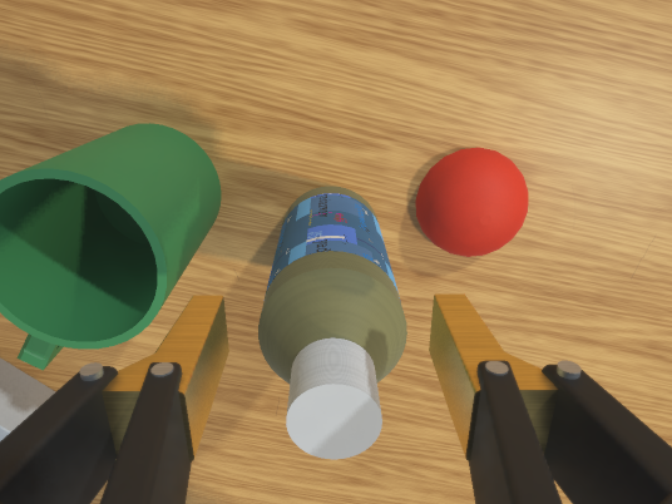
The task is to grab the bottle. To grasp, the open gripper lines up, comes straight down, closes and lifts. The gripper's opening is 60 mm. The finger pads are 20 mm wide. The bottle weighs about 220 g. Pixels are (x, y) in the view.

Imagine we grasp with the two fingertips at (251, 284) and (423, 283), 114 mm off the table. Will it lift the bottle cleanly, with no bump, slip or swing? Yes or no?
No
